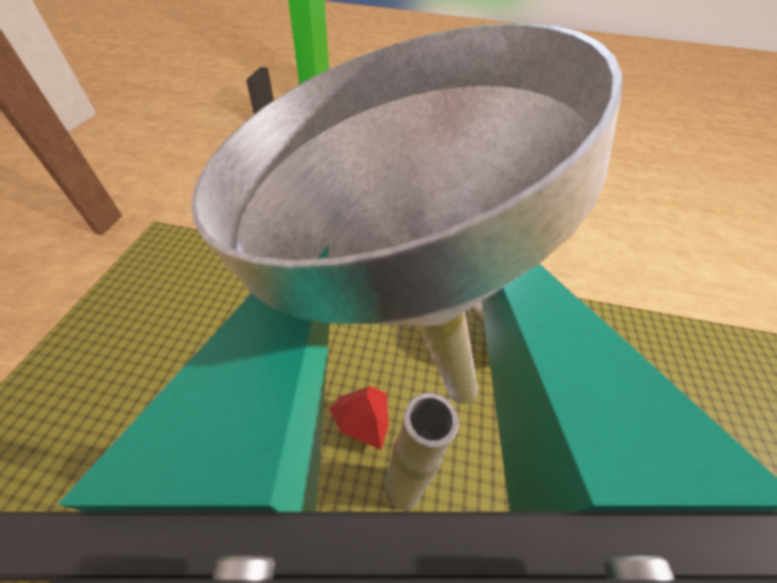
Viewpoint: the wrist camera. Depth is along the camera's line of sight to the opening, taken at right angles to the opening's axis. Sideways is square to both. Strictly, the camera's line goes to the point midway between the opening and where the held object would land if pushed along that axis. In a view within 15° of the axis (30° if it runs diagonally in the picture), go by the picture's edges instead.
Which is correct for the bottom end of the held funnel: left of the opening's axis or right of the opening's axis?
Right
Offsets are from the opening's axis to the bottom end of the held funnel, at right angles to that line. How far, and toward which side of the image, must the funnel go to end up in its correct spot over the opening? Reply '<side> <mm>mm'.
left 5.6mm
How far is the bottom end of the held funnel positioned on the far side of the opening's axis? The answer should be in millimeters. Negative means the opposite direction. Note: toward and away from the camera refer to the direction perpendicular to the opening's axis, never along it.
6.9
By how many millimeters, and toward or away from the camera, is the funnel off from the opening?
6.9 mm away from the camera.
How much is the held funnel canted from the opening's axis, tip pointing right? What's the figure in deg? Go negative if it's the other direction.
18
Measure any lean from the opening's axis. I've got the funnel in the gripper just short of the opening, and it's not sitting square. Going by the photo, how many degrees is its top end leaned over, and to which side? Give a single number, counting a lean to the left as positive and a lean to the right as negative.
18°
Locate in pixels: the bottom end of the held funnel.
(462, 390)
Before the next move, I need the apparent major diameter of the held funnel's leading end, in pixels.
30
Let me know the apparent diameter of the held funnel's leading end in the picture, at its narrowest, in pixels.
27
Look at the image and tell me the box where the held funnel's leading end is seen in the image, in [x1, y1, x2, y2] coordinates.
[448, 376, 477, 404]
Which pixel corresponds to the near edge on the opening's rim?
(422, 437)
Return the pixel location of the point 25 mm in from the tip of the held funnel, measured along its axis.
(451, 351)
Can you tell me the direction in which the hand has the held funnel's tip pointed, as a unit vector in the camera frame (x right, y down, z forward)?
[0.29, 0.63, 0.72]
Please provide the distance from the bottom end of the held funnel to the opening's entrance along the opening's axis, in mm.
17.1
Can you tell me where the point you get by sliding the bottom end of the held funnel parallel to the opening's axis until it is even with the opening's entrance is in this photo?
(453, 409)
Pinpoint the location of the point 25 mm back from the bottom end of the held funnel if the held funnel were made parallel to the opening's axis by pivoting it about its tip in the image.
(481, 352)
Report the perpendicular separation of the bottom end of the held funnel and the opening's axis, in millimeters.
8.9
